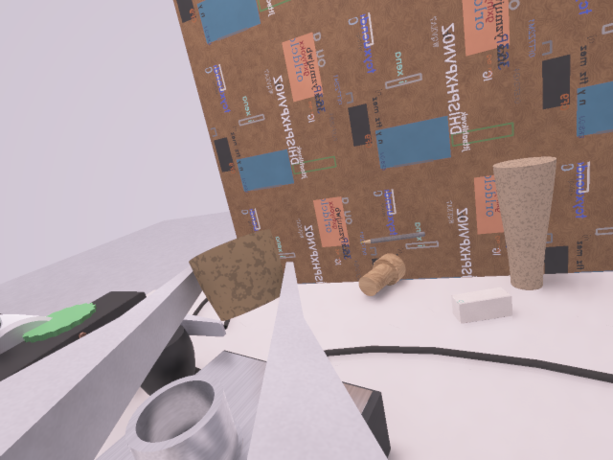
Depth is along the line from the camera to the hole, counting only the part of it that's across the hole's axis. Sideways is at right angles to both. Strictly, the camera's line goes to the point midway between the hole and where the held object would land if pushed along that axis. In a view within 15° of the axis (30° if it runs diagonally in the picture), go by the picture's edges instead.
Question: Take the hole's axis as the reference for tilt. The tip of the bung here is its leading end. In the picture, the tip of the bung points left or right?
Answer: right
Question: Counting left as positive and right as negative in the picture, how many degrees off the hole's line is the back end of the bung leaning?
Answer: 3°
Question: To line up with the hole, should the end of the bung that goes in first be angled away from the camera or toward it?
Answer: away
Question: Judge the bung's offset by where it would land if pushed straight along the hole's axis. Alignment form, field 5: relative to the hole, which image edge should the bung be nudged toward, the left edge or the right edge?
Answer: Left edge
